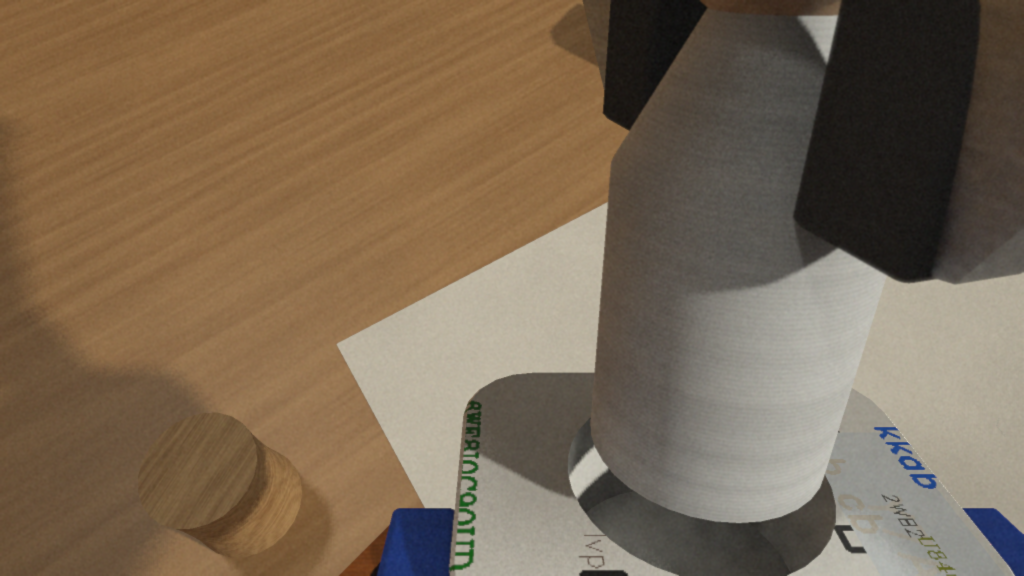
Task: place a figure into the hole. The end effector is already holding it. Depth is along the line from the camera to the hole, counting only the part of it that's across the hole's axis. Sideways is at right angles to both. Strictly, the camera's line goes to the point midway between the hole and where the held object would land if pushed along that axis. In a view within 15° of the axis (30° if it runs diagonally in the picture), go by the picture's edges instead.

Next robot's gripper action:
It's lined up and straight, so slide it straight in.
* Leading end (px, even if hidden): (702, 438)
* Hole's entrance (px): (696, 472)
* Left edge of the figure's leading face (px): (598, 413)
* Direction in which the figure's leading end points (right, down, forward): [0.00, 0.88, 0.47]
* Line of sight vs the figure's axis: 51°
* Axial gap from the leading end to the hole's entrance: 4.4 mm
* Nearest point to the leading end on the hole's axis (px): (702, 438)
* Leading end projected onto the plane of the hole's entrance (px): (696, 472)
